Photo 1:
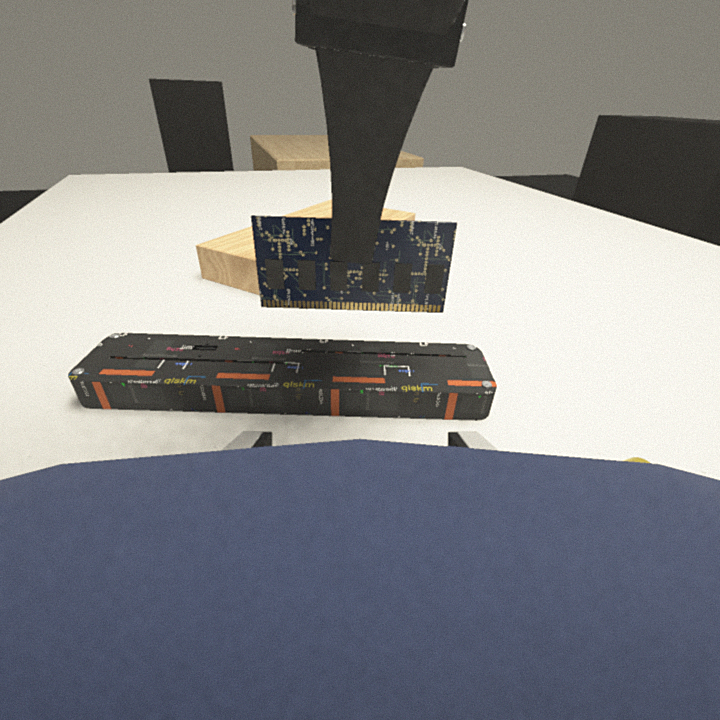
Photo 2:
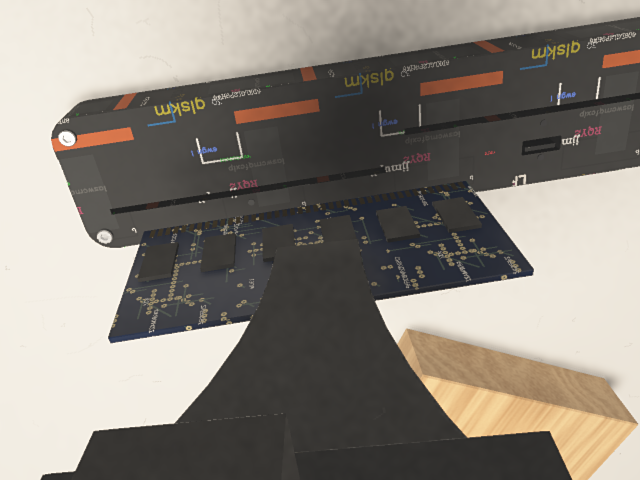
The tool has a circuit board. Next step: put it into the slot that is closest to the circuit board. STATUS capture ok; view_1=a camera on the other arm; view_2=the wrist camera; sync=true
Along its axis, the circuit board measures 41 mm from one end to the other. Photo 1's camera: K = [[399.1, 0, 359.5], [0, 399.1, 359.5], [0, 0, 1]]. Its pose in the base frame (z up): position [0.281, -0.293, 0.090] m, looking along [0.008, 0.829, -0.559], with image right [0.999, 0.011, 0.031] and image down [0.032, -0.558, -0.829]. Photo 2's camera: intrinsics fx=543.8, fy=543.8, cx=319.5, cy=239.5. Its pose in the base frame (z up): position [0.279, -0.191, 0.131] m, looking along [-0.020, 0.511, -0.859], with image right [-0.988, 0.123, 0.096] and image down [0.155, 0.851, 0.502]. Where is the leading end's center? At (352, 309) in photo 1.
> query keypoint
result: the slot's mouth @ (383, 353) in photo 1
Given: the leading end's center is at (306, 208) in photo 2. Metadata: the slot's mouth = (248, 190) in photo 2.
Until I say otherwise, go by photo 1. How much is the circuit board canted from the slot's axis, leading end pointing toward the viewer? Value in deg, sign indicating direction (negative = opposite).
1.3
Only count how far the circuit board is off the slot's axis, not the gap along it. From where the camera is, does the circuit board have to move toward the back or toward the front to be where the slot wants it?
back
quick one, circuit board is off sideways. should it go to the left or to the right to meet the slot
to the right
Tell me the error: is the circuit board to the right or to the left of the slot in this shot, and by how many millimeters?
To the left, 16.4 millimeters
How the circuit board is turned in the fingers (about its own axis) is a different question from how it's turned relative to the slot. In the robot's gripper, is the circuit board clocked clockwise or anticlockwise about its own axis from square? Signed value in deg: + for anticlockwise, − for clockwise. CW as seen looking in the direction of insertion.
0.2
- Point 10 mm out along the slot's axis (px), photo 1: (385, 336)
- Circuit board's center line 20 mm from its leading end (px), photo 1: (353, 268)
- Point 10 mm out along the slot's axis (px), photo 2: (248, 205)
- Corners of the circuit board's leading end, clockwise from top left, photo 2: (151, 229), (458, 181), (458, 186), (153, 234)
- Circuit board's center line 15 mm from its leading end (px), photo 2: (311, 238)
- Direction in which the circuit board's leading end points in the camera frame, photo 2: [-0.10, -0.52, 0.85]
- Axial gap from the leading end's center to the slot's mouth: 26.8 mm
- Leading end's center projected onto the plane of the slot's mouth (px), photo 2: (300, 168)
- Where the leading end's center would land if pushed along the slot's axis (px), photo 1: (351, 357)
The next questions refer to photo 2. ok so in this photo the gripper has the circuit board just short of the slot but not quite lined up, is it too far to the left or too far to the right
too far to the right
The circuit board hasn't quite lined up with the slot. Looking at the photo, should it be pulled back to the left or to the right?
It should be pulled back to the left.
